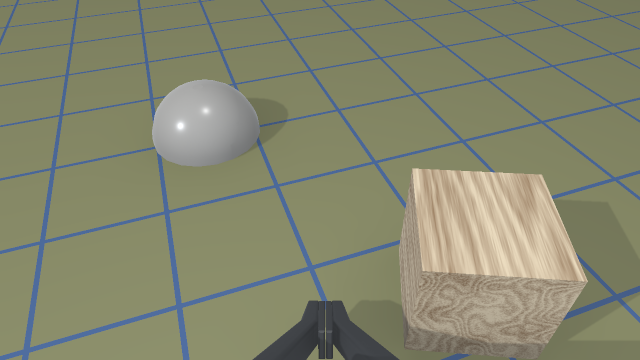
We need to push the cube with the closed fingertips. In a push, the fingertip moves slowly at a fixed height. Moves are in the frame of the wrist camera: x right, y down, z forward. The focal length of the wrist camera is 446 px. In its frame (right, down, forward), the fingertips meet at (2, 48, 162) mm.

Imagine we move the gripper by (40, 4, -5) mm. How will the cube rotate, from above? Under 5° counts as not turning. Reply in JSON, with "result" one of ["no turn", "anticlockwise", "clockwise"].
{"result": "anticlockwise"}

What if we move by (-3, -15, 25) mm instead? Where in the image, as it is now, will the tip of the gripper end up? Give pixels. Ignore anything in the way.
(316, 258)
